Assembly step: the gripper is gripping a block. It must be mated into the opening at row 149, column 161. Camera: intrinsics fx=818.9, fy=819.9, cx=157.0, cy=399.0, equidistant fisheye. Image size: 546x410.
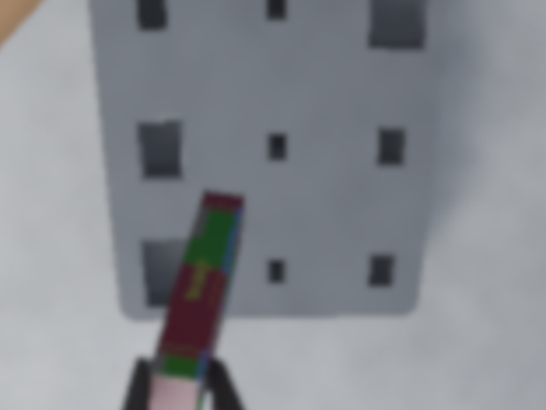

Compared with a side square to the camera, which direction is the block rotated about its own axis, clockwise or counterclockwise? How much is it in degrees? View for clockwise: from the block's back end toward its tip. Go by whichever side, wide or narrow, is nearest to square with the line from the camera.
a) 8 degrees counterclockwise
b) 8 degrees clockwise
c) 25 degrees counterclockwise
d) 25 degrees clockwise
a
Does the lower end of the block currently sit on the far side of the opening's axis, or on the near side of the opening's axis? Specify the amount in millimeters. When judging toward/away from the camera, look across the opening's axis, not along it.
far side, 3 mm
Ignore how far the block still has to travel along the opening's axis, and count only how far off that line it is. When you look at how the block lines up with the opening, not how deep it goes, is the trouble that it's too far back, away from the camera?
Yes
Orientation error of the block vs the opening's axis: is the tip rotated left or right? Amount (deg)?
right, 9 degrees
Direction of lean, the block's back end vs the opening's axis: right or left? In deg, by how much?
left, 9 degrees
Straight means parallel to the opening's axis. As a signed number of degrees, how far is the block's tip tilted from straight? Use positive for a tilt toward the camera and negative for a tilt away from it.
+9°
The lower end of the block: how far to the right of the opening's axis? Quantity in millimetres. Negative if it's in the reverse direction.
17
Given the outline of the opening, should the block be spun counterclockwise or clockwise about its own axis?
counterclockwise
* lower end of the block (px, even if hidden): (223,217)
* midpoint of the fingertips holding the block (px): (179,368)
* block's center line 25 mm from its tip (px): (206,278)
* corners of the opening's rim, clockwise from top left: (138,122), (180,120), (183,176), (143,178)
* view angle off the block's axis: 35 degrees
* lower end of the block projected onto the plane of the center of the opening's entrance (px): (220,160)
